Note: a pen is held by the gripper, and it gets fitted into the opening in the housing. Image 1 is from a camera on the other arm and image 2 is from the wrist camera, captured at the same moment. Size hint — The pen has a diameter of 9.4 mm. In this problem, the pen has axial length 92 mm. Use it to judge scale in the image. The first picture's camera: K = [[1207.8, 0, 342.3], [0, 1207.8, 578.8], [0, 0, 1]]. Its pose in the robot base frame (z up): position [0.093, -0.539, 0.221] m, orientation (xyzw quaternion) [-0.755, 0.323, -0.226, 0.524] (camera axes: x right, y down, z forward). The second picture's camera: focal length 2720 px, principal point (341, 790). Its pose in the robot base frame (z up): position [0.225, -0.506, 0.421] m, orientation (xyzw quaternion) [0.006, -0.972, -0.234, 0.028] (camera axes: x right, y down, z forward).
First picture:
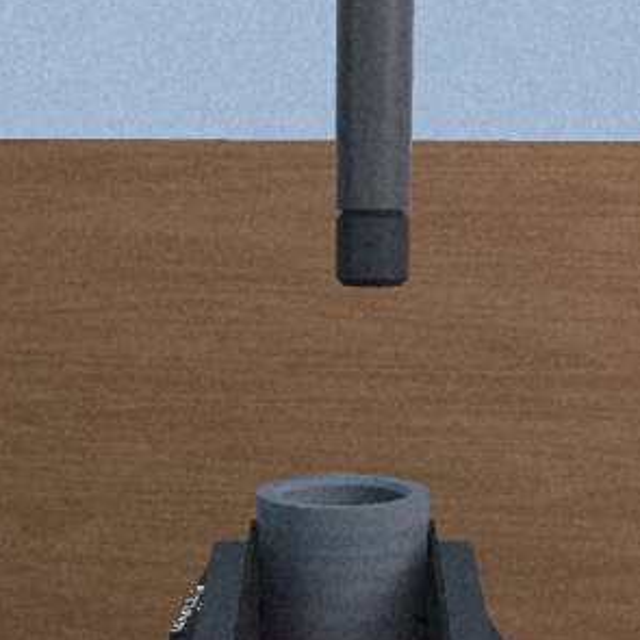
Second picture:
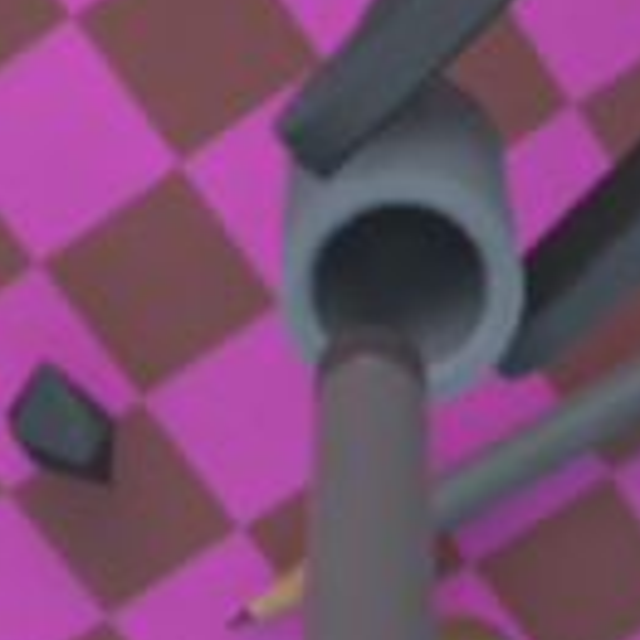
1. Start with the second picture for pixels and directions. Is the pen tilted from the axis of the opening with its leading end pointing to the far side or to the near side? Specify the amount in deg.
0°
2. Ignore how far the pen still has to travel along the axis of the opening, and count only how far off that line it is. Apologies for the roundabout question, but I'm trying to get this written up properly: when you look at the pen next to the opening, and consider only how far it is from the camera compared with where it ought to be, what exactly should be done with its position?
Move it farther from the camera
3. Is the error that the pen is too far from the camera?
No
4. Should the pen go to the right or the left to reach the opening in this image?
The right
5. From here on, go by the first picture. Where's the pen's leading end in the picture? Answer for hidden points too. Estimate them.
(372, 286)
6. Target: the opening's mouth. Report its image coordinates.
(342, 490)
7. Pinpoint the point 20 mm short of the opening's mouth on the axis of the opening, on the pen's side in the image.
(342, 337)
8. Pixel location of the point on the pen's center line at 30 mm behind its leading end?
(374, 30)
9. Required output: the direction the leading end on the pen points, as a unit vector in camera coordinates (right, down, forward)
[0.00, 0.96, 0.27]
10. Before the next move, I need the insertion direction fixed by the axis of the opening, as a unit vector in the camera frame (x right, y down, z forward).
[0.00, 0.96, 0.27]
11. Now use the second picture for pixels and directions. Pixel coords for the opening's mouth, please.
(399, 293)
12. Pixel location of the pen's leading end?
(370, 372)
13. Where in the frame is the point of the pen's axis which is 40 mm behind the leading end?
(369, 580)
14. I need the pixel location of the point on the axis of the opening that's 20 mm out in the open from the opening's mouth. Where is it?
(403, 373)
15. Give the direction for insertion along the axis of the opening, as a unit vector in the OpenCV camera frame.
[0.00, -0.51, 0.86]
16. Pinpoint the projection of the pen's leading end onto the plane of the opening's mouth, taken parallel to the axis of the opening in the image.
(369, 267)
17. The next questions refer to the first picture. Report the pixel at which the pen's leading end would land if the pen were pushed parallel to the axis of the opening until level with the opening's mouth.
(371, 490)
